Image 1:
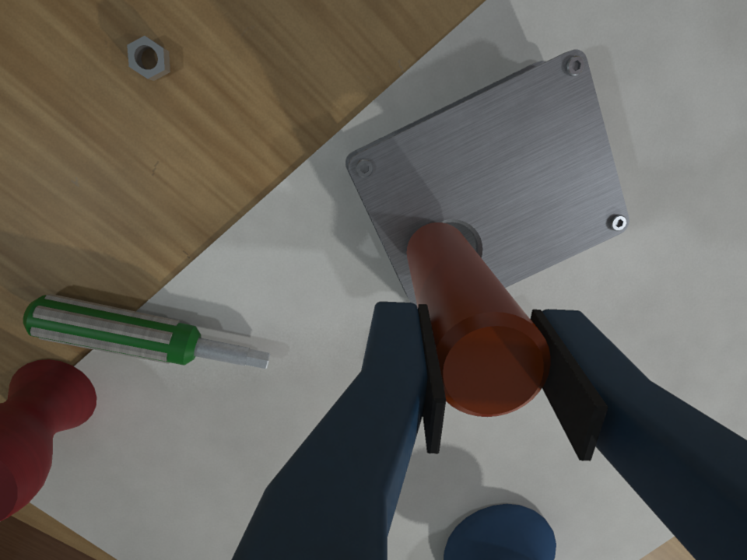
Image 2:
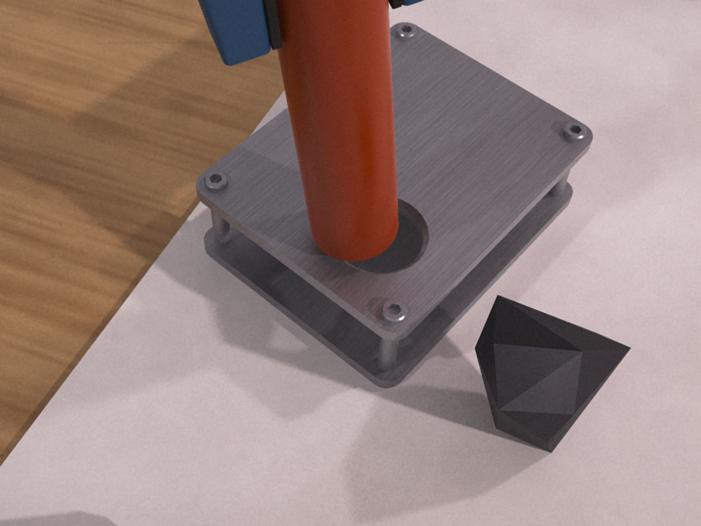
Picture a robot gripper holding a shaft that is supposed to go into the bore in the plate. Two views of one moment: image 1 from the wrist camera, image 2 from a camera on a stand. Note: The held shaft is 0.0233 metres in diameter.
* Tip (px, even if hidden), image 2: (355, 228)
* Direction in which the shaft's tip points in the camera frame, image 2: [0.07, 0.53, 0.84]
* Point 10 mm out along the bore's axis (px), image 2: (381, 210)
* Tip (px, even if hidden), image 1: (436, 250)
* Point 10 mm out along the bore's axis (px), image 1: (457, 259)
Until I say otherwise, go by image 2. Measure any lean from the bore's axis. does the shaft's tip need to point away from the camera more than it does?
no
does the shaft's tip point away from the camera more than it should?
yes
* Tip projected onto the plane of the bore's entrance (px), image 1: (434, 248)
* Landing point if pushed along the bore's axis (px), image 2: (354, 235)
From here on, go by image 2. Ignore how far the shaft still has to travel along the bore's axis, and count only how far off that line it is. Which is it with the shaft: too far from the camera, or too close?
Too close to the camera, 1.6 mm.
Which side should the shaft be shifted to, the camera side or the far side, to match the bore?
The far side, 1.6 mm.
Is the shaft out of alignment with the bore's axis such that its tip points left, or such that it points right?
Right
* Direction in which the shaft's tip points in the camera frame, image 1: [0.02, -0.31, 0.95]
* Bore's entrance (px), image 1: (449, 252)
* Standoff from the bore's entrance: 3.3 mm
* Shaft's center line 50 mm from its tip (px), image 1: (457, 295)
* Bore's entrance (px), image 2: (379, 233)
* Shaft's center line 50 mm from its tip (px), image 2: (340, 101)
